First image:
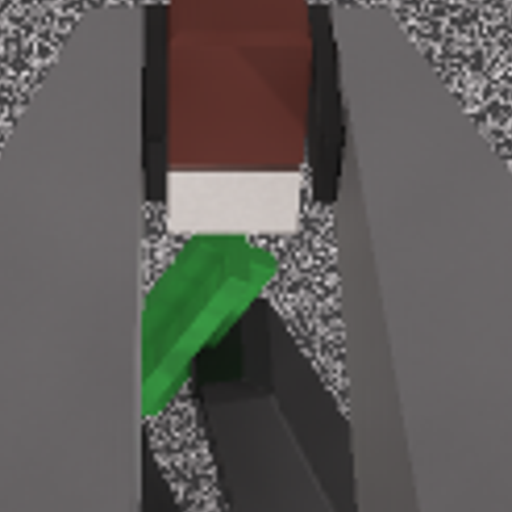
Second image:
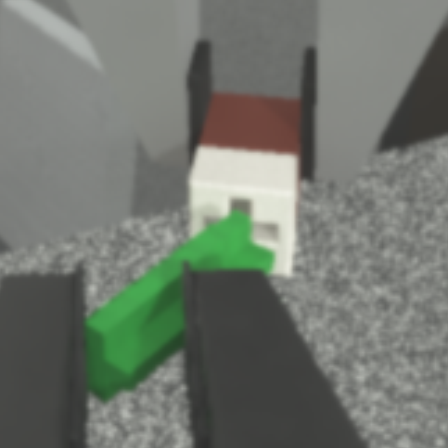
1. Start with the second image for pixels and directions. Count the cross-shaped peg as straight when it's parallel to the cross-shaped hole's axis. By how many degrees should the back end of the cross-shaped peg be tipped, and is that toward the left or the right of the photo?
28°, toward the right.
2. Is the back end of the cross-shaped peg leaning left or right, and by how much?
Left, 28°
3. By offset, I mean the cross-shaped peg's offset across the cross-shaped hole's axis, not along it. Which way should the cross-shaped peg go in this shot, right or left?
It should go left.
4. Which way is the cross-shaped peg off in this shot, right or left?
It's off to the right.
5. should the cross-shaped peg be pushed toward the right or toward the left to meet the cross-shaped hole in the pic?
toward the left
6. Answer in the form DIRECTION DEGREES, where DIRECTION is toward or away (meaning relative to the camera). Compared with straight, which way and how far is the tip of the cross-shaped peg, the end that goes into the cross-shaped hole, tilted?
toward 3
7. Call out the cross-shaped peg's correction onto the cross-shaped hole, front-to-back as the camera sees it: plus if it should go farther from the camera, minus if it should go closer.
+2.4 mm
